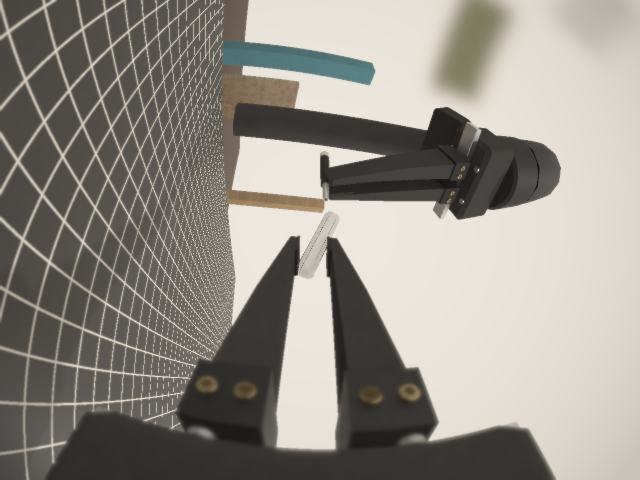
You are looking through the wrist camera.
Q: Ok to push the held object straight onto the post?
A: Not yet. Tilt the held object's tail end 19.6° to the right and 4.6° further from the camera, pivoting on its leading end. Shift the held object 3.4 mm to the left and 1.8 mm further from the camera. Then guide it straight on.
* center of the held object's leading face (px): (332, 217)
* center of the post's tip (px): (325, 199)
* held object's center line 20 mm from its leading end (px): (321, 239)
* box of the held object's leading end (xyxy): [324, 211, 339, 224]
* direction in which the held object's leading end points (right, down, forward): [0.34, -0.62, 0.71]
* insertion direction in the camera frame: [0.00, -0.70, 0.71]
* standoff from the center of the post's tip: 19.8 mm
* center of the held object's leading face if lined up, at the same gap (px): (326, 220)
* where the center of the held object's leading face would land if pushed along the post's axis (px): (331, 197)
